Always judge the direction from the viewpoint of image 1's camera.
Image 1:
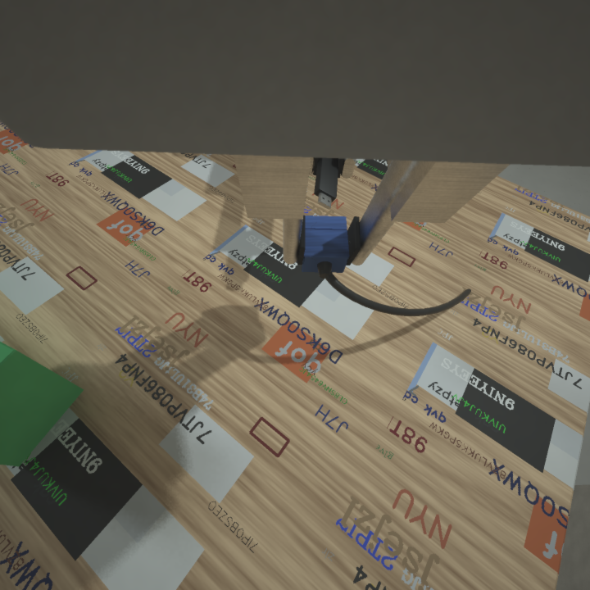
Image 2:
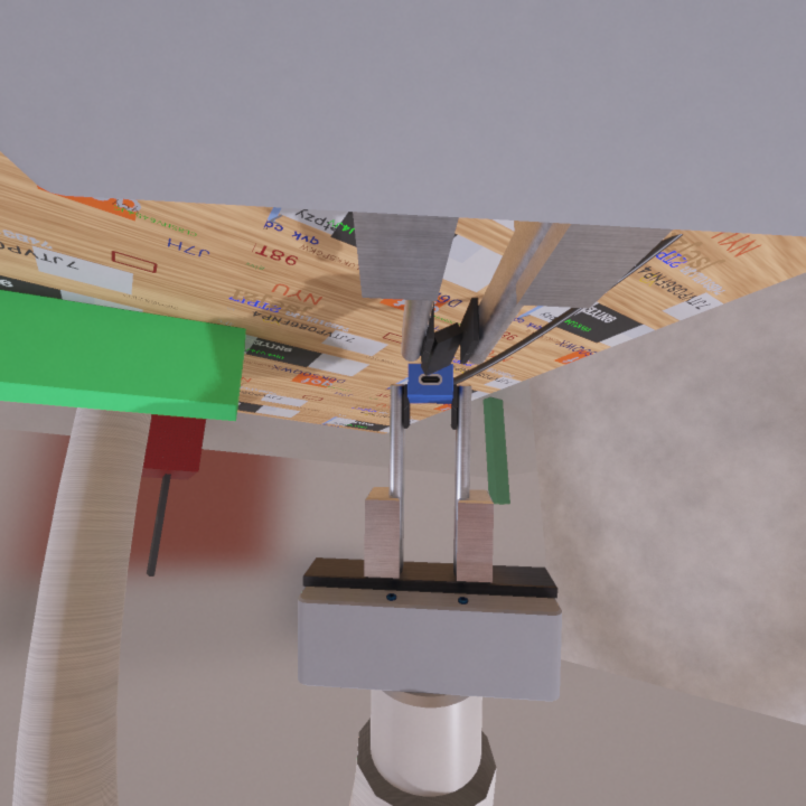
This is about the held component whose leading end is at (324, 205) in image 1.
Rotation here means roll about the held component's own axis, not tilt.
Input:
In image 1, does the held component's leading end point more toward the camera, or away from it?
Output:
Toward
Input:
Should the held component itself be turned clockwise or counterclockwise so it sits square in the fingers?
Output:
Counterclockwise
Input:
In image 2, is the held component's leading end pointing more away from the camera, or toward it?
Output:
Away
